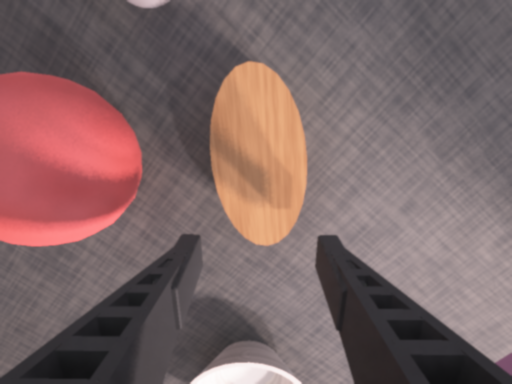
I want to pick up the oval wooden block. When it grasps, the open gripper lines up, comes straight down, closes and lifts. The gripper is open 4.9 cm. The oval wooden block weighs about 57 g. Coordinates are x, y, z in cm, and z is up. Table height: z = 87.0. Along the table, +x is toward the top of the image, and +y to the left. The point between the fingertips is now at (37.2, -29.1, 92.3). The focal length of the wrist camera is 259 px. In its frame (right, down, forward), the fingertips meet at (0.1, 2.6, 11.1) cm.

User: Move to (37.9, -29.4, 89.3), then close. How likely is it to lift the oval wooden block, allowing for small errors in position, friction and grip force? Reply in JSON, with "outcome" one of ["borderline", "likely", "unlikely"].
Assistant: {"outcome": "likely"}

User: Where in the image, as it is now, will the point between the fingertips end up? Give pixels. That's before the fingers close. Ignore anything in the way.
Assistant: (264, 209)

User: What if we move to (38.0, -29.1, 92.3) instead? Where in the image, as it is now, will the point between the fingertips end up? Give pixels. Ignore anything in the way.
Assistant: (259, 236)

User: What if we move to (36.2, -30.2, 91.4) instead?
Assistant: (283, 261)
